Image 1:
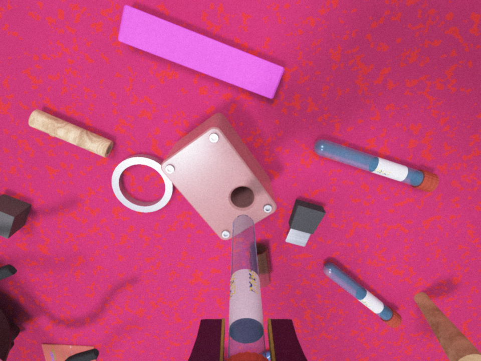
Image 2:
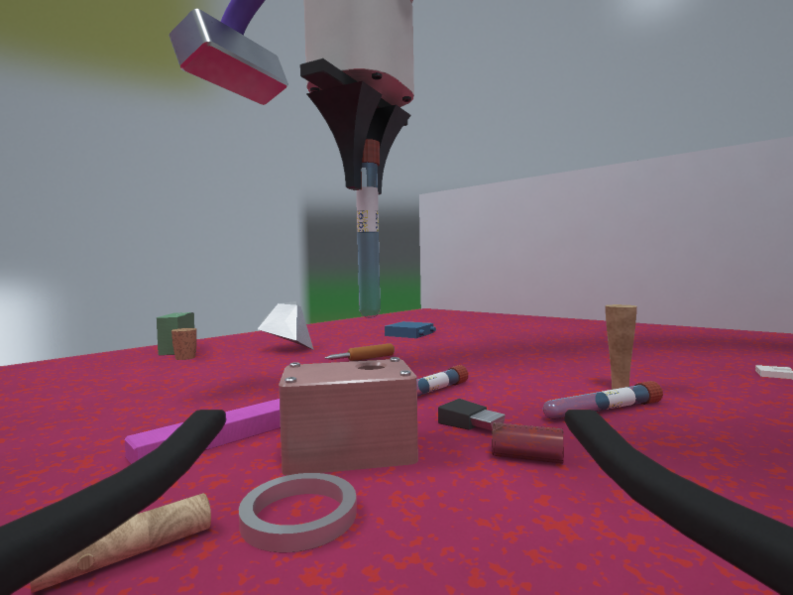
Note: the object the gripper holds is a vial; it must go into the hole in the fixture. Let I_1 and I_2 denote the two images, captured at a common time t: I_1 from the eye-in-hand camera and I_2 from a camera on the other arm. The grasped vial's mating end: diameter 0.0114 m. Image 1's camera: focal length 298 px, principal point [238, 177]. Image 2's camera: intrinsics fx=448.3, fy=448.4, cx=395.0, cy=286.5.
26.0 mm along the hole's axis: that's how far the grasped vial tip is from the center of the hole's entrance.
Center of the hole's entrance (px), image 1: [242, 198]
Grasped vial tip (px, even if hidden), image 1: [243, 220]
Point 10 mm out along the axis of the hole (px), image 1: [242, 205]
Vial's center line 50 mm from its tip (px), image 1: [245, 288]
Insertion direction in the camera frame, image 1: [0.00, -0.39, 0.92]
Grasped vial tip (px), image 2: [369, 318]
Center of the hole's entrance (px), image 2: [371, 365]
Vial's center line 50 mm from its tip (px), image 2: [367, 224]
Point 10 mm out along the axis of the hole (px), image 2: [370, 347]
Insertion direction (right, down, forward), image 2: [0.02, 1.00, 0.05]
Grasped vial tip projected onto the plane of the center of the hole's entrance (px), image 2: [371, 365]
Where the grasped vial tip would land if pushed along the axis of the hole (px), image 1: [242, 198]
